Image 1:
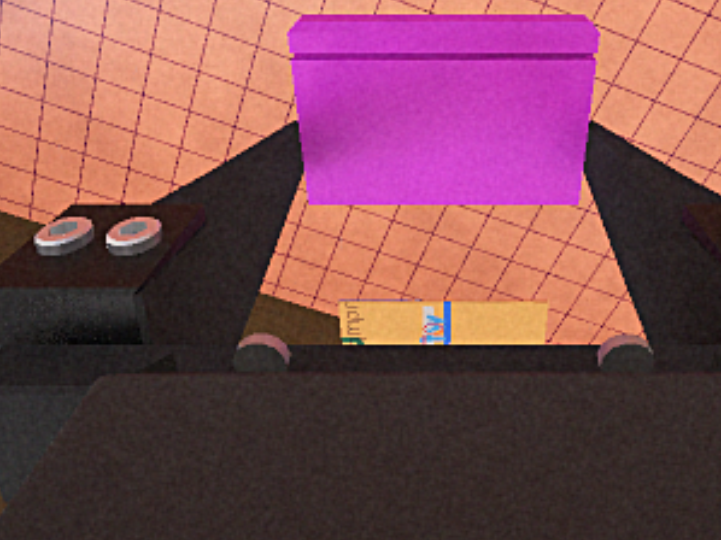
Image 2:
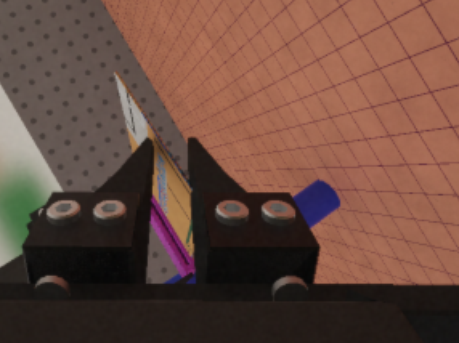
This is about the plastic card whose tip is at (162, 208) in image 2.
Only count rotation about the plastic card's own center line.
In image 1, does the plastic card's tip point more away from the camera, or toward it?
Toward

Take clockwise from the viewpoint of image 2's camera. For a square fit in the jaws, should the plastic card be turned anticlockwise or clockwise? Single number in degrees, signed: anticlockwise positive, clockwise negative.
-31

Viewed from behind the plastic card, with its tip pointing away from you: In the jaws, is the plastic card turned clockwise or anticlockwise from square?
Anticlockwise

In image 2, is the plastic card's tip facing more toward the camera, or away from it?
Away

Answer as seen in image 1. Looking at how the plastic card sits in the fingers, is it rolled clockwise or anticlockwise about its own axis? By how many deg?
31 deg clockwise
